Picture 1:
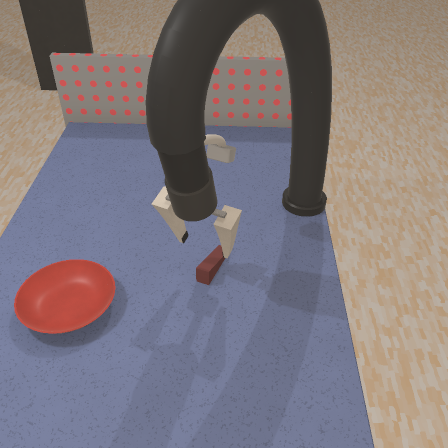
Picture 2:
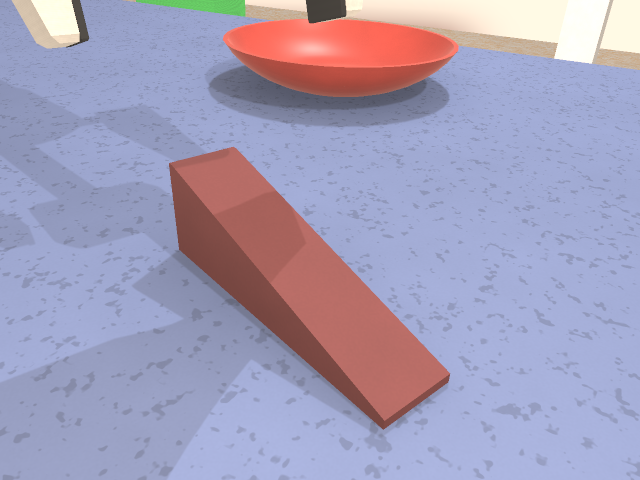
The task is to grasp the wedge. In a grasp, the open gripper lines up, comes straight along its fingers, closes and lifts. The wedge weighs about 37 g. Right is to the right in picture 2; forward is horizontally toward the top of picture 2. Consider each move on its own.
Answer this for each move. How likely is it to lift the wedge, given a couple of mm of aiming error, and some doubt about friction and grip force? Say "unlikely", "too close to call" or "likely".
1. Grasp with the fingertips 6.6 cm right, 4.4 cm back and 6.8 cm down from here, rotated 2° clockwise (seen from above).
too close to call
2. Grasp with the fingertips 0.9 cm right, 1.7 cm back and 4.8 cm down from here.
likely
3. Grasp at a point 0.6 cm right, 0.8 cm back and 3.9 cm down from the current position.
unlikely
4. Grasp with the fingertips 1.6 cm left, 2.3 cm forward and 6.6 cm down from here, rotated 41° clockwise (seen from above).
unlikely
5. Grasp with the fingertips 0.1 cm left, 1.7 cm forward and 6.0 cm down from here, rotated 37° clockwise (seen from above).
unlikely
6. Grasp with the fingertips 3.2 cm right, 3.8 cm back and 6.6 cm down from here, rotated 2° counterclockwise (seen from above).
likely
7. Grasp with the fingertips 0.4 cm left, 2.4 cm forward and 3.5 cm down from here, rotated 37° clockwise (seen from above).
unlikely
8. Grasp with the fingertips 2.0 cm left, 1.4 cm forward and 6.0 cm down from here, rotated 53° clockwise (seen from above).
unlikely
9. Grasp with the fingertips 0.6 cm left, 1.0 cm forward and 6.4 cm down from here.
likely
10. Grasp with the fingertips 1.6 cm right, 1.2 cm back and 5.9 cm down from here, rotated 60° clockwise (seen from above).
unlikely
